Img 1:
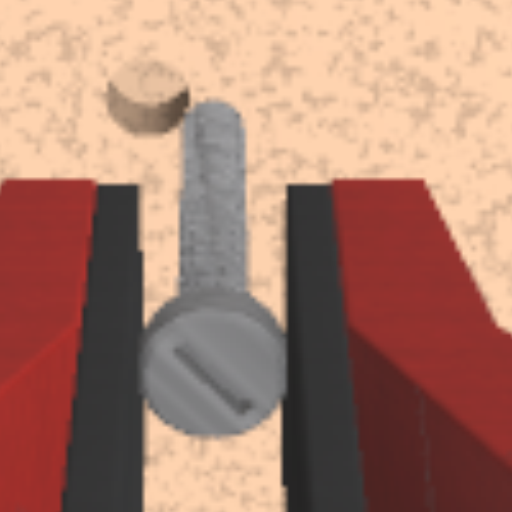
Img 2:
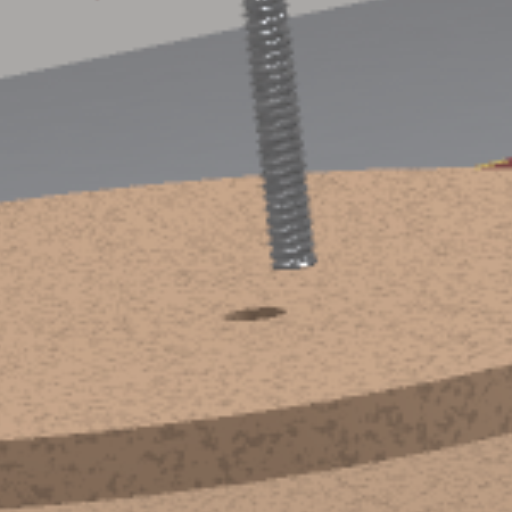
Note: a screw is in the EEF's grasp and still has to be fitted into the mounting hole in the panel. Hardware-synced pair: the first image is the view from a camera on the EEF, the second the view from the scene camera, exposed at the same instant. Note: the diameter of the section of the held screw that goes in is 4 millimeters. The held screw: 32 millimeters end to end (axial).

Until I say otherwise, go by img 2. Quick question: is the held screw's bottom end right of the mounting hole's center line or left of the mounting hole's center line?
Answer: right

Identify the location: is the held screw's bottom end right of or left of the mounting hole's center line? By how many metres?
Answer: 0.0038 m right

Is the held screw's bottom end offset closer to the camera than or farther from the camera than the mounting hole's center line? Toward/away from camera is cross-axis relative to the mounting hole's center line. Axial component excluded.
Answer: closer

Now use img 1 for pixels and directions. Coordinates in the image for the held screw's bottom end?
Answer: (213, 127)

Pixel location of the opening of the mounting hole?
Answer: (147, 98)

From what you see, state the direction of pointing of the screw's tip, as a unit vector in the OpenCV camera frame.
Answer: [0.00, -0.49, 0.87]

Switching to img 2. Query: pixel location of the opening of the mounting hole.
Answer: (253, 314)

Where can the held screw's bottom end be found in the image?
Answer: (294, 265)

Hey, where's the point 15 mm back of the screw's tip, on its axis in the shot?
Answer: (274, 88)

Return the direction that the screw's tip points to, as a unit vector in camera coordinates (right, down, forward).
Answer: [0.13, 0.98, 0.13]

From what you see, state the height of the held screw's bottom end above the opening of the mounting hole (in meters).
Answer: 0.0041

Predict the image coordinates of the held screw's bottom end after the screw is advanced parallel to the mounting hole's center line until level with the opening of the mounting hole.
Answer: (299, 314)

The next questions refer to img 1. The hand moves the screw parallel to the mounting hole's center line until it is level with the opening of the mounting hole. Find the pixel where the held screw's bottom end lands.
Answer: (213, 101)
